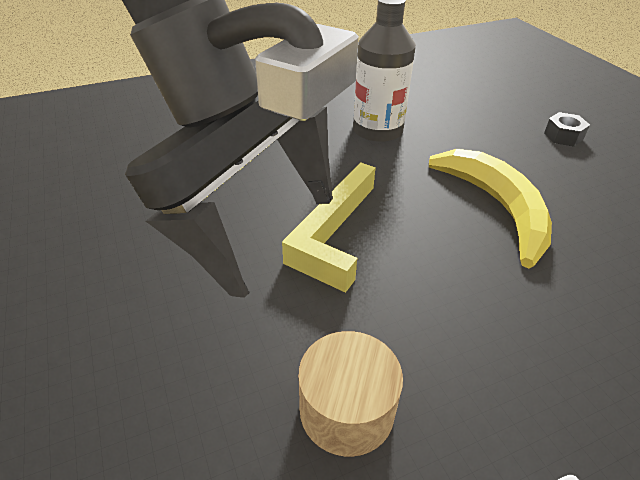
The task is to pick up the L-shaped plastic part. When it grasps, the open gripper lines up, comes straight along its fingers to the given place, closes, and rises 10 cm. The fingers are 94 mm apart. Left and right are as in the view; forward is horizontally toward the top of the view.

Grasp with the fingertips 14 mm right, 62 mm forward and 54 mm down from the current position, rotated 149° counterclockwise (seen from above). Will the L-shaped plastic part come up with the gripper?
No.
